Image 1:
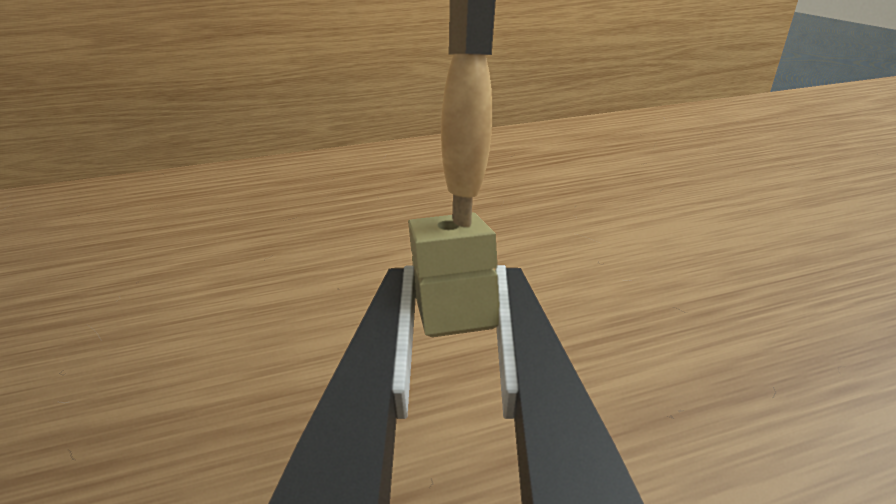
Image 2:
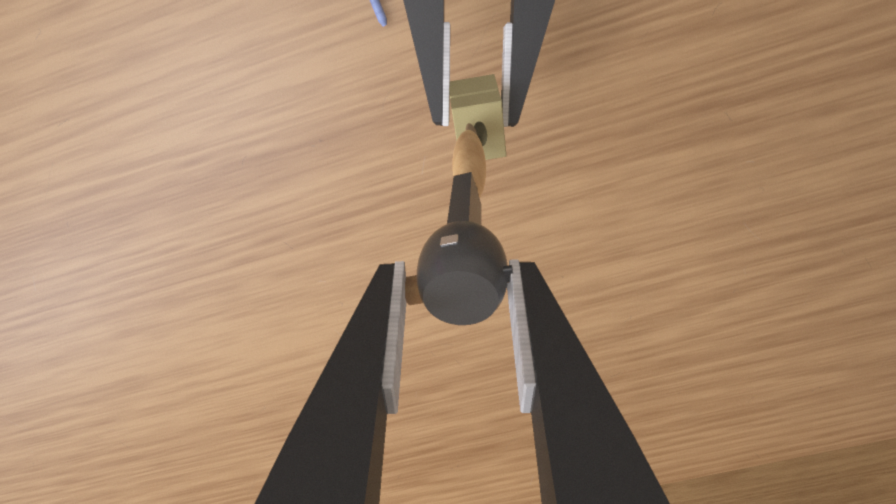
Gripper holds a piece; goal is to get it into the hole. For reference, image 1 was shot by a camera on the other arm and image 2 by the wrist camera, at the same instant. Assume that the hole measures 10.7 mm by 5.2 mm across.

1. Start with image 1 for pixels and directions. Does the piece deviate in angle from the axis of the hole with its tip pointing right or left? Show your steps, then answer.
Tip at (461, 222)
30 mm back along its center line: (467, 92)
If it were straight, that would be at (451, 92)
The difference has a component of 15.9 px right
At about 4.48 px/mm, that's 15.9 / 4.48 = 3.5 mm
Its rear end leans asin(3.5 / 30) = 7° that way, so its tip points left
=> left

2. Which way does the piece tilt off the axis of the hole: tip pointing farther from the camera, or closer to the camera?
farther

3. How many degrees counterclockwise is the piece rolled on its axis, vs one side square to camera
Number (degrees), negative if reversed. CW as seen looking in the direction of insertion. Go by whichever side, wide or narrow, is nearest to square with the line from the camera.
18

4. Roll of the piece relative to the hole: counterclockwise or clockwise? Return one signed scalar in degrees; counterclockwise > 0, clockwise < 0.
8

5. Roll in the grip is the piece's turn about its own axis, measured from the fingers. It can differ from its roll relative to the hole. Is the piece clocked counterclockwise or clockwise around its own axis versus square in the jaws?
counterclockwise
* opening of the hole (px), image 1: (448, 225)
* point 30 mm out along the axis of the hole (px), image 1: (437, 96)
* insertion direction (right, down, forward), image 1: [0.08, 0.96, 0.27]
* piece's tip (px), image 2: (471, 134)
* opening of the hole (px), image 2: (480, 134)
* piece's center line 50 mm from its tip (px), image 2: (466, 213)
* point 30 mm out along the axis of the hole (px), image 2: (489, 181)
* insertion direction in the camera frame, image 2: [-0.05, -0.67, 0.74]
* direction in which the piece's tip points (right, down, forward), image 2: [0.07, -0.64, 0.77]
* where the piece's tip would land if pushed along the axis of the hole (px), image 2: (471, 133)
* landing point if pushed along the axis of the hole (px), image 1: (461, 224)

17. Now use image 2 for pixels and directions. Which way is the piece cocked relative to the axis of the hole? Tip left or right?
right

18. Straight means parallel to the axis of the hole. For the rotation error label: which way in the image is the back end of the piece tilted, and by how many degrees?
Left, 6°
